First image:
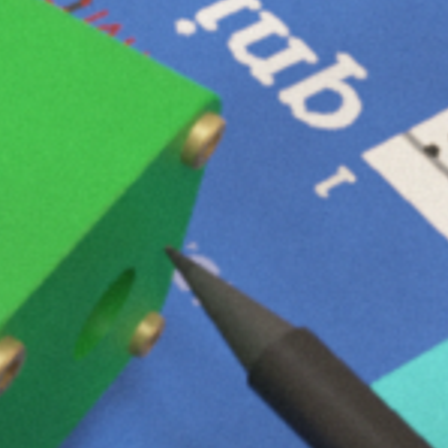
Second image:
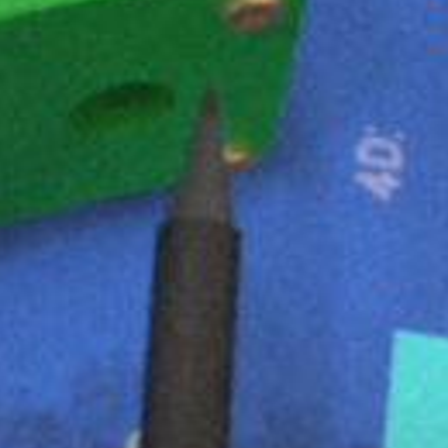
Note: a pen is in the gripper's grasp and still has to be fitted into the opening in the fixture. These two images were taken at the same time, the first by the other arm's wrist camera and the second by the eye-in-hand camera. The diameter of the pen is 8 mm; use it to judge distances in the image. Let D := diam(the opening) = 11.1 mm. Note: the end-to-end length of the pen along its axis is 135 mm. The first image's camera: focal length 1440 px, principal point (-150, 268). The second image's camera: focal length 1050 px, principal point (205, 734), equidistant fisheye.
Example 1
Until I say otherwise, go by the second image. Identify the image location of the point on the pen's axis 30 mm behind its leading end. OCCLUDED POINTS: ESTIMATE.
(188, 374)
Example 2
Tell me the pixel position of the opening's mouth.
(122, 110)
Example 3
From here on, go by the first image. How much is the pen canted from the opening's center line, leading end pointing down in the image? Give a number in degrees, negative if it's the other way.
-13
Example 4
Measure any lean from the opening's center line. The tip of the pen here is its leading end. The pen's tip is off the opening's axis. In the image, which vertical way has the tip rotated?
Up
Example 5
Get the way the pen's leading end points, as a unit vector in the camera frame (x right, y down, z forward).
[-0.55, -0.65, 0.53]
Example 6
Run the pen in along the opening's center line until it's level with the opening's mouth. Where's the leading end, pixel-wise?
(155, 241)
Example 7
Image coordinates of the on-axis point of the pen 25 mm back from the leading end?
(344, 421)
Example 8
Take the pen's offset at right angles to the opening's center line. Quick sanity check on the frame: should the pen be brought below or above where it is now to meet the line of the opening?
Below
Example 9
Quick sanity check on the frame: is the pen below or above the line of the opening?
Above
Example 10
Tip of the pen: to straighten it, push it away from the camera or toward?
Toward
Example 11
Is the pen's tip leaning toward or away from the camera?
It's leaning away from the camera.
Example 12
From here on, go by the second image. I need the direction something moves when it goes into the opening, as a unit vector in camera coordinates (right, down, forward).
[-0.23, -0.97, -0.12]
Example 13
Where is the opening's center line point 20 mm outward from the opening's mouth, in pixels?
(167, 287)
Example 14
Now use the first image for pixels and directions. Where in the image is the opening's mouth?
(104, 314)
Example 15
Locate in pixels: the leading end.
(167, 247)
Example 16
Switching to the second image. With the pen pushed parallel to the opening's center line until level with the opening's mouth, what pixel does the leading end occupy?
(206, 77)
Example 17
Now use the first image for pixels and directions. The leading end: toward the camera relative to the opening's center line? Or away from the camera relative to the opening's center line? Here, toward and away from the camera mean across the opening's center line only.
Away
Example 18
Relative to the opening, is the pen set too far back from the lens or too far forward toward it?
Too far back from the lens, 2 mm.
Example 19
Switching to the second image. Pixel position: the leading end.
(210, 88)
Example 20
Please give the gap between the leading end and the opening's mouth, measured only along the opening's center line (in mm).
1 mm
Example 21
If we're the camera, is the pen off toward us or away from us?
toward us
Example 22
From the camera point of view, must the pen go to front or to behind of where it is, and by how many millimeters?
To behind, 3 mm
